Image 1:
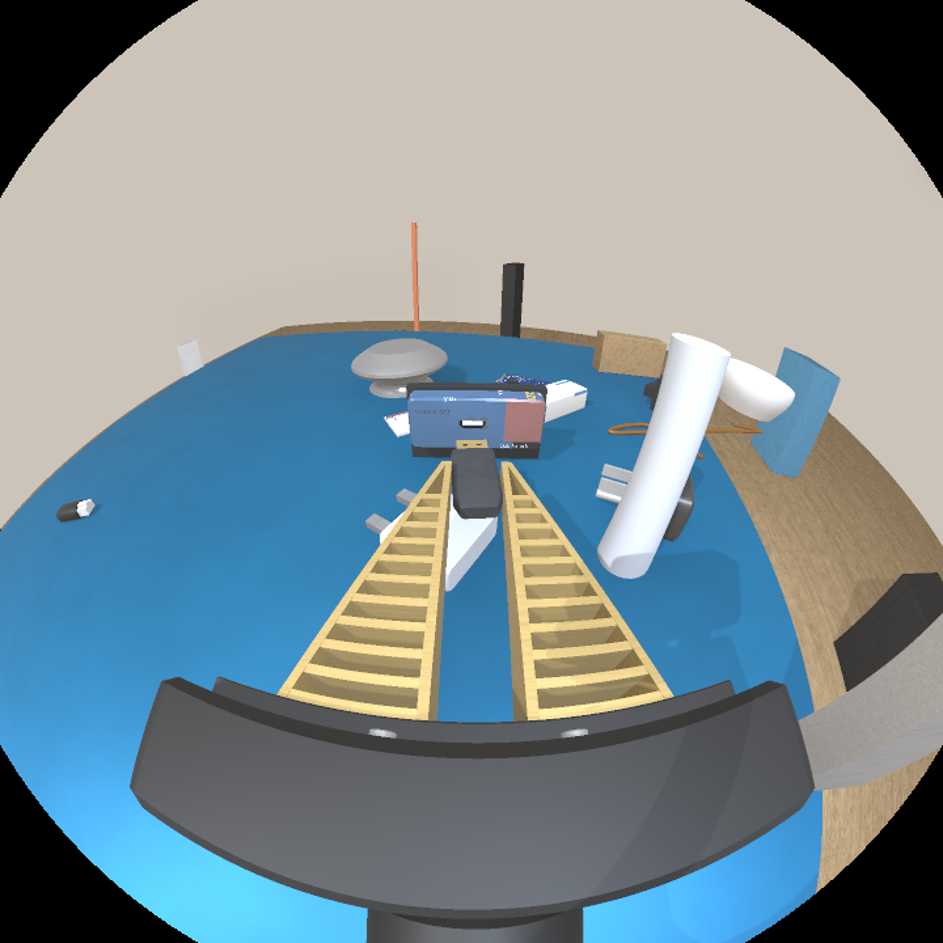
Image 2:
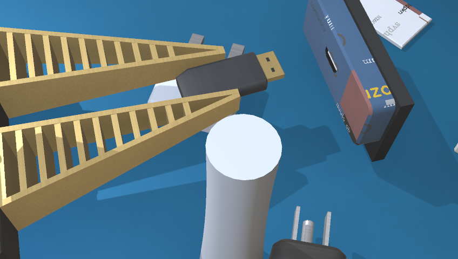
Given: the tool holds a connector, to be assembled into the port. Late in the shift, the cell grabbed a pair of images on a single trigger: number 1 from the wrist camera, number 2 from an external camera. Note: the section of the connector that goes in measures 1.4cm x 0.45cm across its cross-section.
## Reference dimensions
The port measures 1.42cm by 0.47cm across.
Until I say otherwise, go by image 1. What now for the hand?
Swing the connector's rear end 4° left, pivoting on its tip. Shift the connector 4.0 mm away from the camera. Then slide it straight in.
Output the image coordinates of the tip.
(471, 443)
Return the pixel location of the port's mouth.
(472, 424)
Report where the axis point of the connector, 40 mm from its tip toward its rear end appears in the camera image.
(478, 501)
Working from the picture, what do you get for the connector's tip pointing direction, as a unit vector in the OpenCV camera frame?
[-0.06, -0.61, 0.79]
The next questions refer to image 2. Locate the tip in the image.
(278, 65)
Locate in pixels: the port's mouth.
(330, 60)
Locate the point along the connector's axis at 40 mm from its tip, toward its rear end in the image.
(194, 88)
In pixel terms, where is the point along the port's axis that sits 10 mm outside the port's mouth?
(310, 64)
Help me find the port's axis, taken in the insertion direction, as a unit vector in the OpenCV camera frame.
[0.96, -0.21, 0.17]
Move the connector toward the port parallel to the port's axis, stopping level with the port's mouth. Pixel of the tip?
(332, 54)
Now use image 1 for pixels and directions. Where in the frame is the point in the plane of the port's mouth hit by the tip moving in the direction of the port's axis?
(471, 418)
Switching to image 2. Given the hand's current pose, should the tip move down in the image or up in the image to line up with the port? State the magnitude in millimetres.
Down, 2.6 mm
